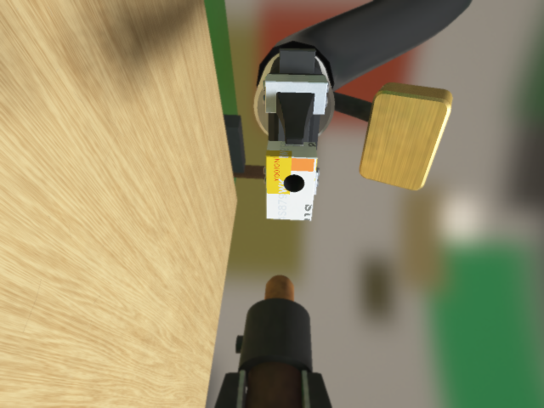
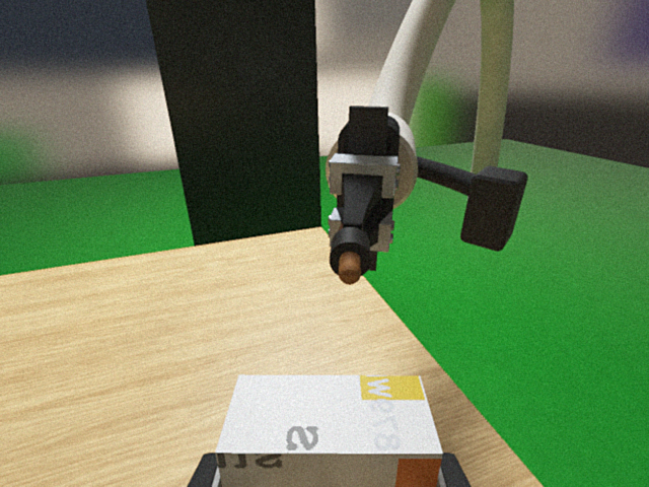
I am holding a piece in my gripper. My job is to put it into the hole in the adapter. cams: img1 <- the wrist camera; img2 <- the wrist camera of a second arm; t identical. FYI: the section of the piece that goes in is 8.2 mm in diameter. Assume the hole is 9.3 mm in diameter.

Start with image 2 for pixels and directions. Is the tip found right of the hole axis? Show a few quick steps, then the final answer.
Tip at (349, 277), hole at (349, 408)
Gap along the axis ≈ 59.0 mm
Pushed straight in, it lands at (362, 421)
Its miss has a component of 12.2 px right
Scale that way ≈ 4.86 px/mm
Offset = 12.2 / 4.86 = 2.5 mm
Answer: yes
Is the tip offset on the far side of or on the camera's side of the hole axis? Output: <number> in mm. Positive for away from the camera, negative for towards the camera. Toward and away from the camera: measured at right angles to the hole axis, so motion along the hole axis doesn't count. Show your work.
Image 2: tip at (349, 277), hole at (349, 408)
Image 1: tip at (280, 282), hole at (294, 183)
Let g be the gap along the axis, d the offset away from image 2's camera, and s the offset to the right in image 2
s ≈ 2.5 mm
In image 2 it looks 42.5 mm out along the axis: 0.76 g - 0.65 d + 0.01 s = 42.5
In image 1 it looks -3.7 mm across the axis (right is positive): -0.99 d + 0.12 s = -3.7
Solving: g = 59.3 mm, d = 4.0 mm
Answer: 4.0
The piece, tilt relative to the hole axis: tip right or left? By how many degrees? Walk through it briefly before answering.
Tip at (349, 277)
30 mm back along its center line: (350, 241)
If it were straight, that would be at (346, 241)
The difference has a component of 4.3 px right
At about 2.31 px/mm, that's 4.3 / 2.31 = 1.9 mm
Its tail end leans asin(1.9 / 30) = 4° that way, so its tip points left
Answer: left, 4 degrees
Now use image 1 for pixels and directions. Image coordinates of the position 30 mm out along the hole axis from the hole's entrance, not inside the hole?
(293, 226)
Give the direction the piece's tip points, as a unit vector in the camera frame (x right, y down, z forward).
[0.05, -0.54, 0.84]
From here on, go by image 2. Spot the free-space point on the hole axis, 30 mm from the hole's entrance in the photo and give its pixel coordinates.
(344, 318)
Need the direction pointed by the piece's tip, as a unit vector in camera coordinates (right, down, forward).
[-0.07, 0.42, -0.90]
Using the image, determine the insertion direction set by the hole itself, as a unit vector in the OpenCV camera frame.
[0.00, 0.42, -0.91]
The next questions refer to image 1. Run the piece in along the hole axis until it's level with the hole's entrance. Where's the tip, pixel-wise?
(285, 177)
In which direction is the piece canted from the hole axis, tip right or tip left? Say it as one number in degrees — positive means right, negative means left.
0
